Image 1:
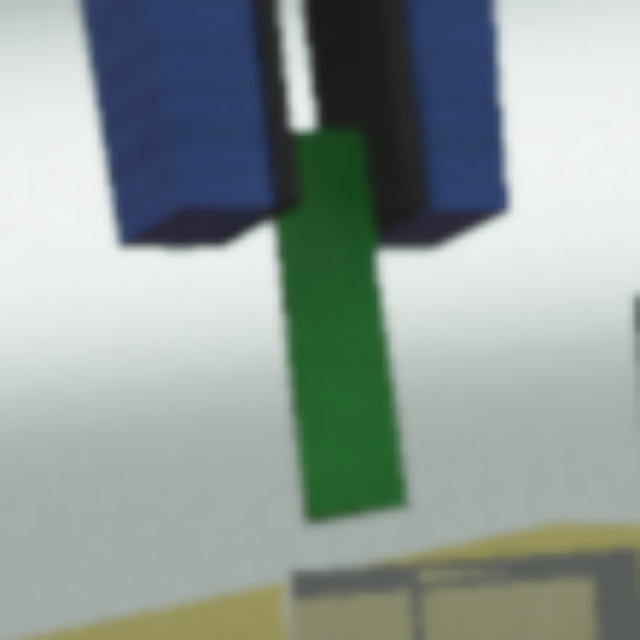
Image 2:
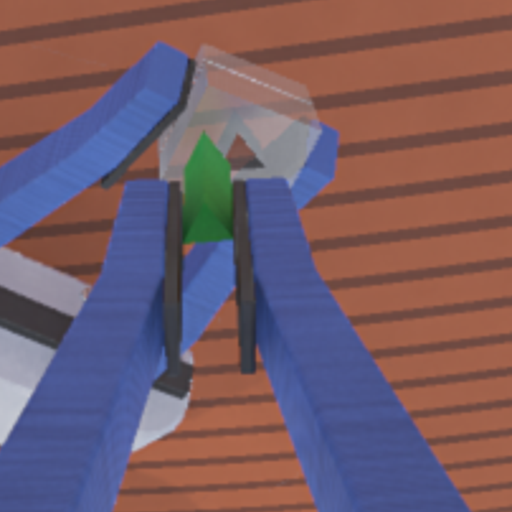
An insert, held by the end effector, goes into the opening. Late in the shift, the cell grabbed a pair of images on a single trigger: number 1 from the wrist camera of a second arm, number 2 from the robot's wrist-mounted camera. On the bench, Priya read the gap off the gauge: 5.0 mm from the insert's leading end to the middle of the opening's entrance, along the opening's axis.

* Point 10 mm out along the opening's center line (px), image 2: (244, 181)

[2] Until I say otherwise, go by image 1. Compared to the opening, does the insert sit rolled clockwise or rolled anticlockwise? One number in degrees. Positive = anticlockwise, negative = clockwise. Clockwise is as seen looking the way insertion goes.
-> 0
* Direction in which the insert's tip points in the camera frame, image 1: [0.13, 0.98, -0.14]
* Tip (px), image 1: (341, 515)
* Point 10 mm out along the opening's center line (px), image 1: (439, 442)
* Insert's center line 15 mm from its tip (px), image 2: (206, 190)

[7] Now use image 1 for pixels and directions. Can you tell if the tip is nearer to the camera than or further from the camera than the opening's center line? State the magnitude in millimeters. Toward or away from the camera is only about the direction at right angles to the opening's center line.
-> 0.4 mm nearer
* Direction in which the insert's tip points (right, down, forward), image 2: [-0.03, -0.35, 0.94]

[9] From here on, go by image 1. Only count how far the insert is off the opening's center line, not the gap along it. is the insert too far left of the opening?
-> yes

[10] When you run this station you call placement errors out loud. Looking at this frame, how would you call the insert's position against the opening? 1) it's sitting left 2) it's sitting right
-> 1
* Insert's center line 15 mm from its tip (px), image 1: (318, 318)
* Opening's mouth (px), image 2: (240, 157)

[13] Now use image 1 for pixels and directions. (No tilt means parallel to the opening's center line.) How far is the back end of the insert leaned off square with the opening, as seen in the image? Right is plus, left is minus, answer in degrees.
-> -2°

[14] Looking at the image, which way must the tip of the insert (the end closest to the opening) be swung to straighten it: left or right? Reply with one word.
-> left
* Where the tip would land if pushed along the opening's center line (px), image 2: (204, 142)
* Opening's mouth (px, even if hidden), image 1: (450, 574)
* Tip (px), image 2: (205, 154)
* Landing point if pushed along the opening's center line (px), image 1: (346, 582)

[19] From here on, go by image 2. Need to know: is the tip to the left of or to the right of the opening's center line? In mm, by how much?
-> 6.5 mm left

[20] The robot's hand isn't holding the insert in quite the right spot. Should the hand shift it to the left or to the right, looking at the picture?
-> It should shift it to the right.

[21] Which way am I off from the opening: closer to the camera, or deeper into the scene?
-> Closer to the camera.

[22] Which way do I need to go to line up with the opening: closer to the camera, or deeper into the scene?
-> Deeper into the scene.
